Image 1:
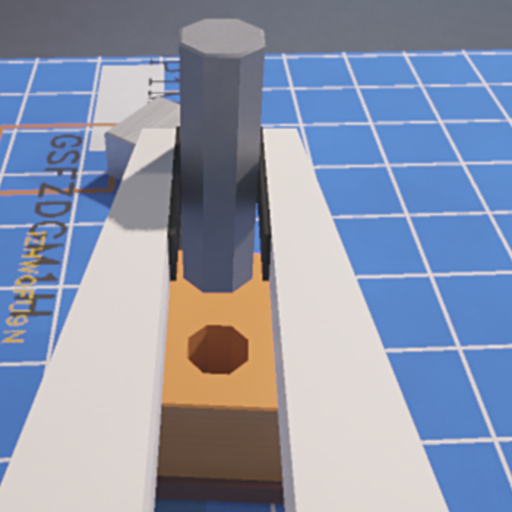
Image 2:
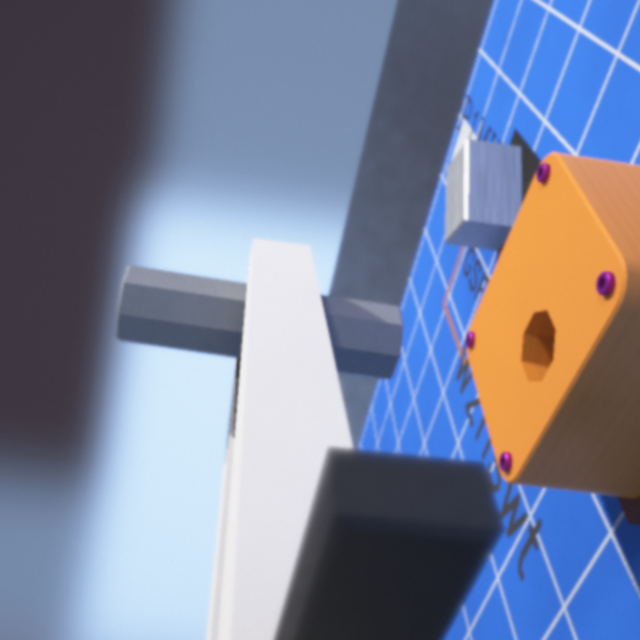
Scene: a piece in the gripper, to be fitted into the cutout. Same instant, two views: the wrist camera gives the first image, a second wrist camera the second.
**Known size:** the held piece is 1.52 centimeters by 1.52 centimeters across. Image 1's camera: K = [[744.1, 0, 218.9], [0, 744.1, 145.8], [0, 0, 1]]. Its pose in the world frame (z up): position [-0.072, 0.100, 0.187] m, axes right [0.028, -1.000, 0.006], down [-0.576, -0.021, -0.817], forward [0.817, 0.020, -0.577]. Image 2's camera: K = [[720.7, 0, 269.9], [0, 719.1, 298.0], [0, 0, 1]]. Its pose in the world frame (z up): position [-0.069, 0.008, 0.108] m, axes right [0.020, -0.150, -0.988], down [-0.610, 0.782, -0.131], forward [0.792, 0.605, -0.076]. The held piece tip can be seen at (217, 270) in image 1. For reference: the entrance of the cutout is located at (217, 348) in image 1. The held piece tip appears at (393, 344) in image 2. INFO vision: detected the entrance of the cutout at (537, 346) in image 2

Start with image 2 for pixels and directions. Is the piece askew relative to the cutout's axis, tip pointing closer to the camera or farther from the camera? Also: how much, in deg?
Closer, 1°
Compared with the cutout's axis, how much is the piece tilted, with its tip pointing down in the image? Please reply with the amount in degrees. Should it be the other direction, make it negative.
+1
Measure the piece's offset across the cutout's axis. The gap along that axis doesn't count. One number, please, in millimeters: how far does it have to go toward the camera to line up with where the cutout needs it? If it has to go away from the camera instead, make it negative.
-4.4 mm
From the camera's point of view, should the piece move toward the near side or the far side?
Toward the far side.
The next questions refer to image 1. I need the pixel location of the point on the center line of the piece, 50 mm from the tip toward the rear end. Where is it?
(221, 69)
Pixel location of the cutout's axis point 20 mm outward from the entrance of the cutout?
(218, 293)
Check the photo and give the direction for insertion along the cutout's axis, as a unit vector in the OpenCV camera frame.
[-0.01, 0.82, 0.58]
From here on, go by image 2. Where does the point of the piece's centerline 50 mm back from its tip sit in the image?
(156, 308)
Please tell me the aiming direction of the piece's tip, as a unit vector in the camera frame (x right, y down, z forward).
[0.99, 0.15, 0.06]
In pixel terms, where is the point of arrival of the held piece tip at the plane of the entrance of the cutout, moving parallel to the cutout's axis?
(544, 363)
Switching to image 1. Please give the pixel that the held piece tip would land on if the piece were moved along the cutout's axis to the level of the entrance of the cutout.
(217, 367)
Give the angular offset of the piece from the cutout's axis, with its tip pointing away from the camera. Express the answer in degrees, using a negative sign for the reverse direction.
-1
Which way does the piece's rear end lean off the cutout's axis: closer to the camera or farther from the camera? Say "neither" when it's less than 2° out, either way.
neither
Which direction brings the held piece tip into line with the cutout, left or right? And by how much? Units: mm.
Right, 0.2 mm
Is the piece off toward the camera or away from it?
toward
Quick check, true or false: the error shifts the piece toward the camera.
True
